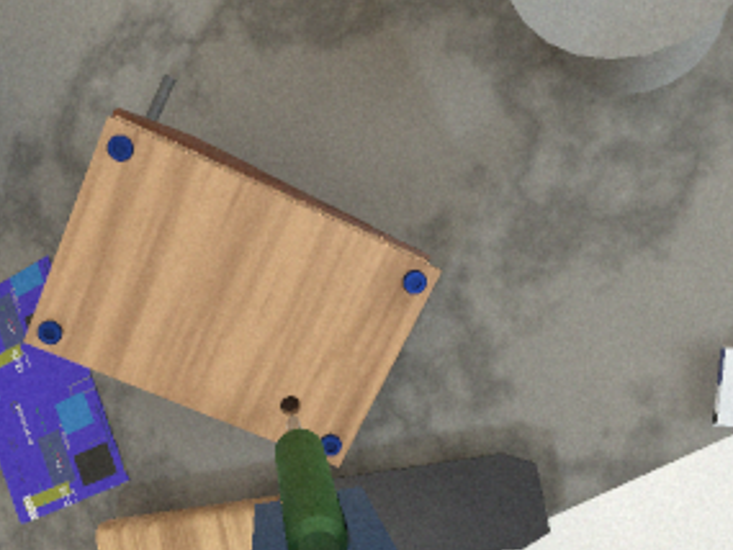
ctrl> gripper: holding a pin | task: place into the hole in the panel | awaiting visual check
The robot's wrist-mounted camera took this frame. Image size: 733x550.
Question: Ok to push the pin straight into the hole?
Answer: Yes. It's lined up and straight, so push it straight in.
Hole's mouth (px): (290, 405)
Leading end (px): (291, 415)
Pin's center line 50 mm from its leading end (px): (310, 504)
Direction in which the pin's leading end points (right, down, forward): [-0.06, -0.33, 0.94]
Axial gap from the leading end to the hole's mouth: 7 mm
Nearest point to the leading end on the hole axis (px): (292, 415)
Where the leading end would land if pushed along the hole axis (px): (289, 405)
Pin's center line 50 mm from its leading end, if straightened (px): (311, 504)
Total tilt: 0°
